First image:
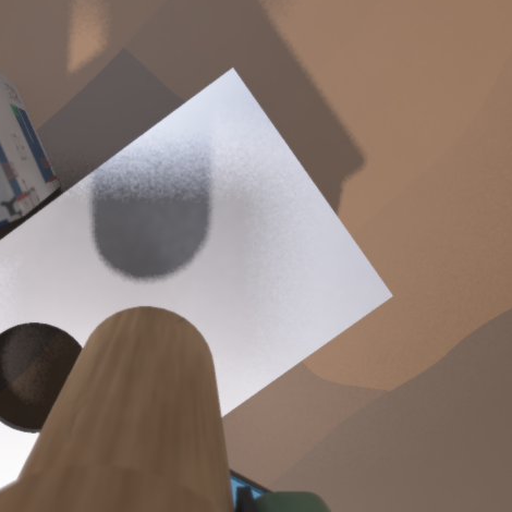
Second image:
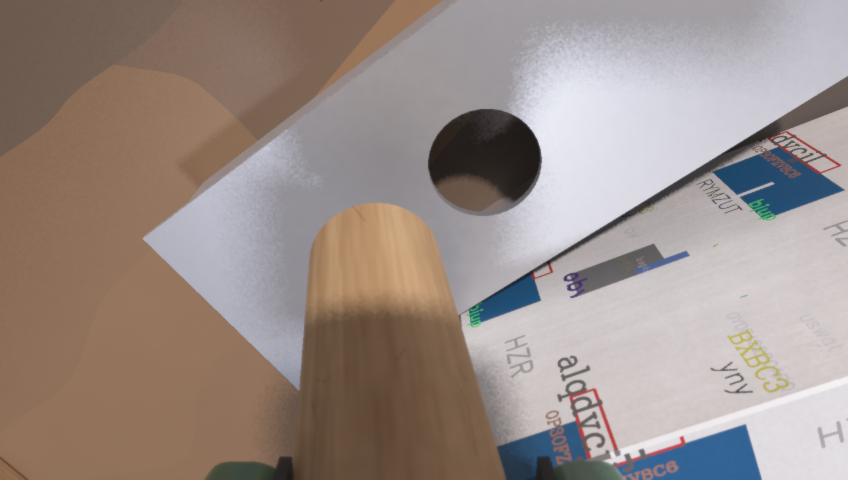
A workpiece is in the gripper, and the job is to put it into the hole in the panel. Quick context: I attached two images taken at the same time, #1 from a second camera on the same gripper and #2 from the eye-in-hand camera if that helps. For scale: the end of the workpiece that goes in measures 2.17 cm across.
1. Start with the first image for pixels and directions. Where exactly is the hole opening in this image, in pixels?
(34, 378)
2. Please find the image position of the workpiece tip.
(147, 369)
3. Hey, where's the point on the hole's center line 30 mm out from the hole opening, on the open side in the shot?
(16, 438)
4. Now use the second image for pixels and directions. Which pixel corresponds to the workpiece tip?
(374, 256)
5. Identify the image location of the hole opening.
(484, 164)
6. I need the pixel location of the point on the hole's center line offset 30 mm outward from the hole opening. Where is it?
(502, 232)
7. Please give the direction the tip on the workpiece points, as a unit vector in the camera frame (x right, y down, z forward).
[-0.12, -0.43, 0.89]
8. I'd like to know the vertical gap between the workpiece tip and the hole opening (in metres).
0.022 m
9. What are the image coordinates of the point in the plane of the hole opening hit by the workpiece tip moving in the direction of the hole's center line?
(380, 204)
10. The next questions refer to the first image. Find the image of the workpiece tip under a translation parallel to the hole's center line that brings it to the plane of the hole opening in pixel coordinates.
(140, 335)
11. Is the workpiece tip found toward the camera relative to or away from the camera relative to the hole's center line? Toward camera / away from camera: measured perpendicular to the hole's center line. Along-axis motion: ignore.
Toward
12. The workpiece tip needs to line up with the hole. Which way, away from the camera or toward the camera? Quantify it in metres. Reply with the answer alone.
Away, 0.010 m
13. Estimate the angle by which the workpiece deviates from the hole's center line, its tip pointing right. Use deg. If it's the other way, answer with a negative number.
6
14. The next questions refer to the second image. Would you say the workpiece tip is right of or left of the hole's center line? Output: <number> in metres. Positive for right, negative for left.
-0.021
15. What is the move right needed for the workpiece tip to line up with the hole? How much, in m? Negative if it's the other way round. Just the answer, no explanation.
0.021
